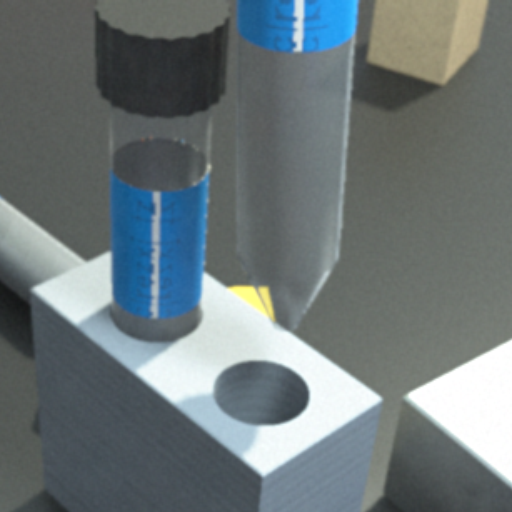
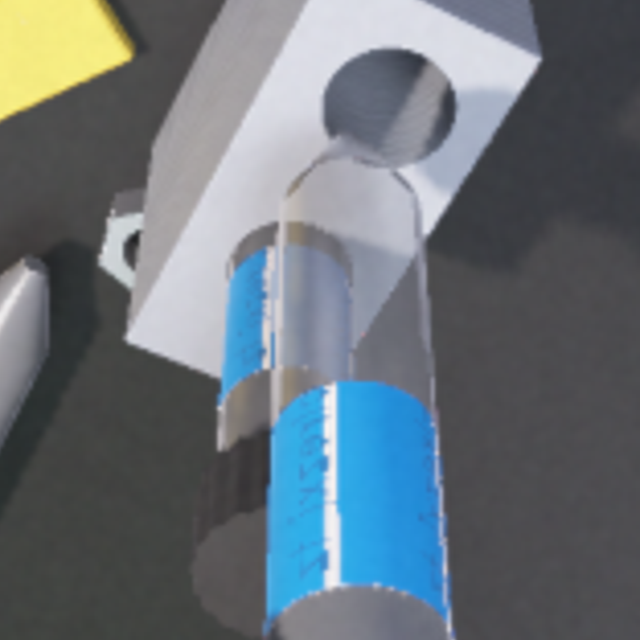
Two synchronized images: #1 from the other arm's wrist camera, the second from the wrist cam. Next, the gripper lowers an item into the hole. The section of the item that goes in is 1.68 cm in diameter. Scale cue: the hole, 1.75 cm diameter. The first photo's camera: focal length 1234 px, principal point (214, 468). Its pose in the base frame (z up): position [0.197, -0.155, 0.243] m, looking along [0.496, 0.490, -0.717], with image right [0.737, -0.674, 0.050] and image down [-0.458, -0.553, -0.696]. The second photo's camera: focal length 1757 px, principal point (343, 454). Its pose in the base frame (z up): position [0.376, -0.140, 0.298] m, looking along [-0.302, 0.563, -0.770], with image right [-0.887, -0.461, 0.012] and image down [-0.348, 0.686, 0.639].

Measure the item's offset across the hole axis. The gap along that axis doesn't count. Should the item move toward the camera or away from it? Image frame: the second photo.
away
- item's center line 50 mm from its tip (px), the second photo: (354, 419)
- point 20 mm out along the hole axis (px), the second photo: (394, 190)
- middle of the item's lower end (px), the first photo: (284, 324)
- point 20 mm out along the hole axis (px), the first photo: (270, 302)
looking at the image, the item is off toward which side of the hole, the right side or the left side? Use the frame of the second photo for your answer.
the left side
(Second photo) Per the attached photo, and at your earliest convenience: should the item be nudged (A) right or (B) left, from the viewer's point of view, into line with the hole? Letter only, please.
A
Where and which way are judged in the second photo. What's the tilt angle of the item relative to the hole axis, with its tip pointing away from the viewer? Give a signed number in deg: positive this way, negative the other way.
-4
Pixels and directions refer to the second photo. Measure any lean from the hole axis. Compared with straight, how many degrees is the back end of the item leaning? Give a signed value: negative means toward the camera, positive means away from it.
+4°
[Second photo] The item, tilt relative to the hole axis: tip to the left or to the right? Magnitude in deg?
0 degrees
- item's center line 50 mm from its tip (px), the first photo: (295, 49)
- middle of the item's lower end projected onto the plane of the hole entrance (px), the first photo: (278, 376)
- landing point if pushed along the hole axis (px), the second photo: (347, 99)
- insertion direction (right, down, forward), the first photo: [-0.05, 0.70, 0.72]
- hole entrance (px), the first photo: (261, 392)
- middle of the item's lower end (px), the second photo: (348, 145)
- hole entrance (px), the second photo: (388, 109)
